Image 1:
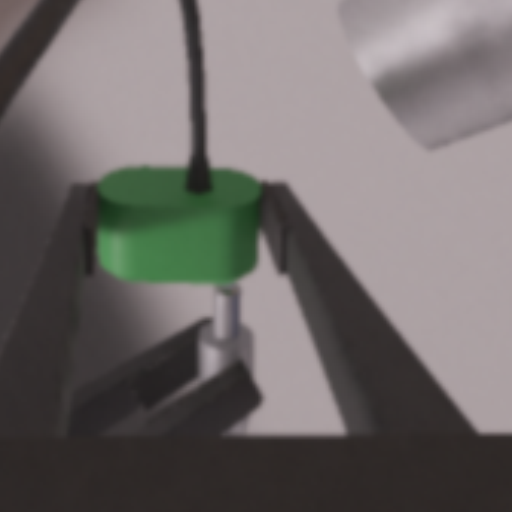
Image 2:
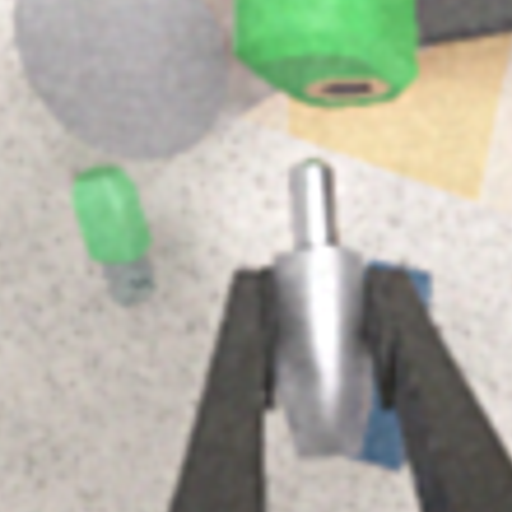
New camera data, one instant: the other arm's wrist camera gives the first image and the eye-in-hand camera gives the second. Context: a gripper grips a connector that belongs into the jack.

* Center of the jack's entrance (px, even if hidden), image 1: (198,268)
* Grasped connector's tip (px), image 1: (227,284)
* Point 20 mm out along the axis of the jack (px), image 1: (197,362)
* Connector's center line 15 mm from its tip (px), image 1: (226,353)
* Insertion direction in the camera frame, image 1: [-0.01, -0.96, -0.28]
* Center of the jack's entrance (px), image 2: (347,89)
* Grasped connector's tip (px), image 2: (310,162)
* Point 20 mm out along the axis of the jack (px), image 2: (354,261)
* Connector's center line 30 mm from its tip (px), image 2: (327,421)
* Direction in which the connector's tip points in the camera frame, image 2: [-0.05, -0.96, 0.28]
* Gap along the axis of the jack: 0.0070 m
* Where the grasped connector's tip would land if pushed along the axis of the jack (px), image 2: (309,105)
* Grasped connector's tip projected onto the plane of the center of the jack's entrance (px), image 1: (227,251)
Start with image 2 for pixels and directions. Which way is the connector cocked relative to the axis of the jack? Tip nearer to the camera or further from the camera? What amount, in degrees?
0 degrees
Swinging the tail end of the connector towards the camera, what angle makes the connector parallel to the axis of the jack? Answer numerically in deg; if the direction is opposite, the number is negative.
0
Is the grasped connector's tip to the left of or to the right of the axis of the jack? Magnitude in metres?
Left, 0.0046 m
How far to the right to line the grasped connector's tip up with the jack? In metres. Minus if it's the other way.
0.0046
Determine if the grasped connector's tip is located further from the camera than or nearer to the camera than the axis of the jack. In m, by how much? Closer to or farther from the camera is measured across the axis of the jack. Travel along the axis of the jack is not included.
Further, 0.0072 m
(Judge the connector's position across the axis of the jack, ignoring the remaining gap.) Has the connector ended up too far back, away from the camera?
Yes
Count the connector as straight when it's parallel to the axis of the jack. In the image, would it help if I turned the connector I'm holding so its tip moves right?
Yes
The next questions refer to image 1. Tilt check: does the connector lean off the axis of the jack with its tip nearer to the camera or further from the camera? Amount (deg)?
Further, 2 degrees
